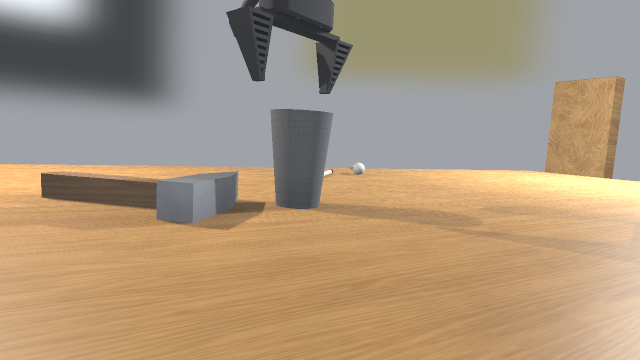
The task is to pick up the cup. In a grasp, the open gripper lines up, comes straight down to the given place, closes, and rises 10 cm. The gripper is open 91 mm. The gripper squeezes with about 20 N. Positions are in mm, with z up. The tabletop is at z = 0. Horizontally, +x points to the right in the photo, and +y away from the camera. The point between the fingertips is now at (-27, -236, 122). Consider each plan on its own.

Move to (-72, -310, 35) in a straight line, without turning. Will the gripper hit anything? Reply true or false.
true

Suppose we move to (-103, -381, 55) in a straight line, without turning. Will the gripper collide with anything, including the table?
Yes

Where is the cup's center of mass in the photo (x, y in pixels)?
(299, 160)
